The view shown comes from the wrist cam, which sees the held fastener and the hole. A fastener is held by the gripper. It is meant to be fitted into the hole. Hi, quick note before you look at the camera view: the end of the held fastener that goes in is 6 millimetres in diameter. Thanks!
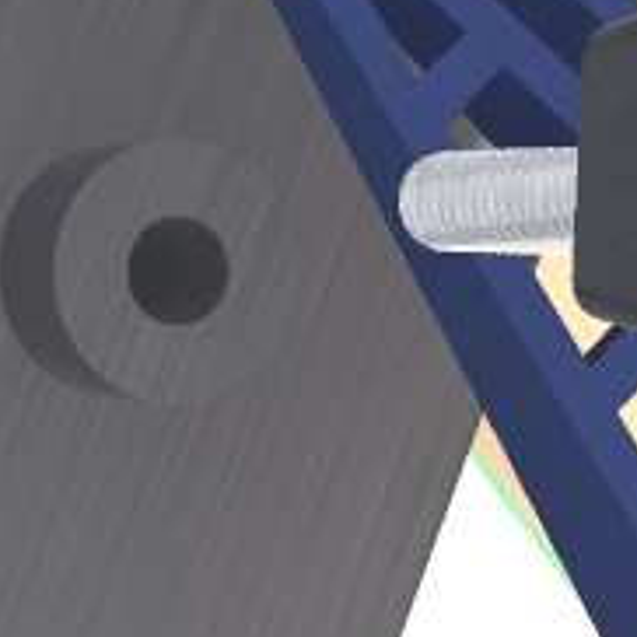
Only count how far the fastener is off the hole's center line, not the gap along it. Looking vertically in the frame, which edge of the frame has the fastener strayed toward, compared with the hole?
The top edge

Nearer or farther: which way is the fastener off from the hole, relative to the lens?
Farther

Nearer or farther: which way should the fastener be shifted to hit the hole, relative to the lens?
Nearer

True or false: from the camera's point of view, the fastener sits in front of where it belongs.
False
